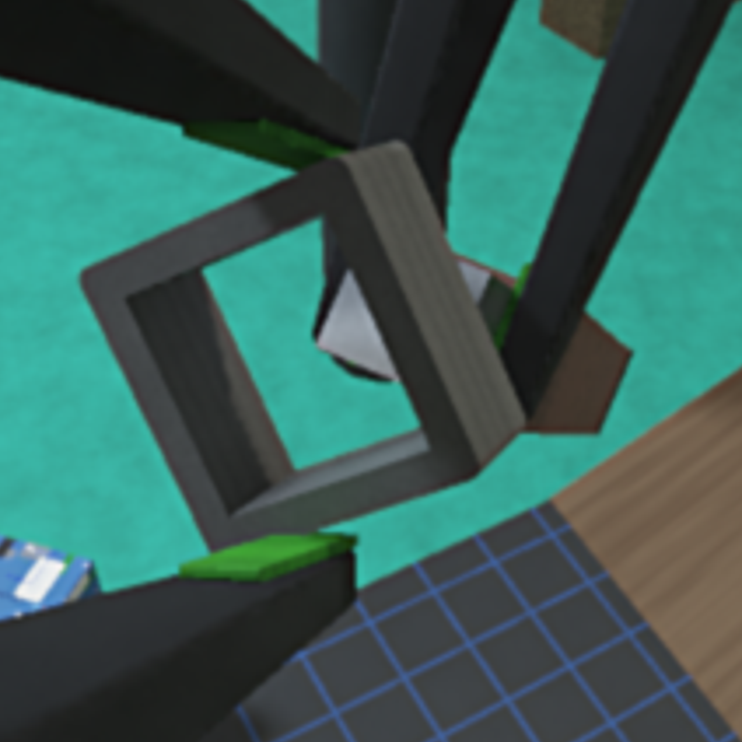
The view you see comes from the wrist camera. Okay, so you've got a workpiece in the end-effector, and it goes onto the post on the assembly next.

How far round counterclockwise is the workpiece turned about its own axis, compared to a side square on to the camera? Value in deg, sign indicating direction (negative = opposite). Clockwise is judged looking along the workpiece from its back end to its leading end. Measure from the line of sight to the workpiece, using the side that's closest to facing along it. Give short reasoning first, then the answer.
Across its leading end, its midline runs from [275, 193] to [401, 473]
Square to the camera, that would run from [261, 201] to [415, 467]
So it's rolled about 7° clockwise
=> -7
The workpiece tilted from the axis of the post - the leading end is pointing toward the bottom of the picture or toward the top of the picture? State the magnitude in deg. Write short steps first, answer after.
Leading end at [339, 336]
10 mm back along its center line: [291, 362]
If it were straight, that would be at [306, 327]
The difference has a component of 38.2 px toward the bottom of the picture
At about 10.36 px/mm, that's 38.2 / 10.36 = 3.7 mm
Its back end leans asin(3.7 / 10) = 22° that way, so its leading end points toward the top of the picture
=> up, 22°
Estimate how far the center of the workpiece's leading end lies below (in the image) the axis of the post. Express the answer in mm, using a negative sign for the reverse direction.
+4.8
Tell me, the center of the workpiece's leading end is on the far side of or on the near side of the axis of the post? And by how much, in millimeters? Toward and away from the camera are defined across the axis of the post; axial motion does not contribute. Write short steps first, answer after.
Leading end at [339, 336], post at [402, 309]
Gap along the axis ≈ 8.2 mm
Pushed straight on, it lands at [363, 342]
Its miss has a component of 27.6 px to the far side
Scale that way ≈ 8.76 px/mm
Offset = 27.6 / 8.76 = 3.2 mm
=> far side, 3.2 mm
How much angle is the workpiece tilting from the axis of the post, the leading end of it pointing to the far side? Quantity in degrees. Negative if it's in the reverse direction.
-4
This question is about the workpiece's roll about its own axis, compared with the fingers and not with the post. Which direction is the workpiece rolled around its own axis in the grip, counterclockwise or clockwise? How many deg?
counterclockwise, 19°
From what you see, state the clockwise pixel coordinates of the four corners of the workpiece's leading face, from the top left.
[155, 246], [404, 136], [531, 429], [281, 513]
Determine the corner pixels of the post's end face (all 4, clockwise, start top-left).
[368, 222], [490, 272], [437, 398], [315, 346]
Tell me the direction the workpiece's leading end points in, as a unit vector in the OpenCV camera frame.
[0.25, -0.26, 0.93]
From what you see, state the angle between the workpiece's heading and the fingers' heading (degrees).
16°
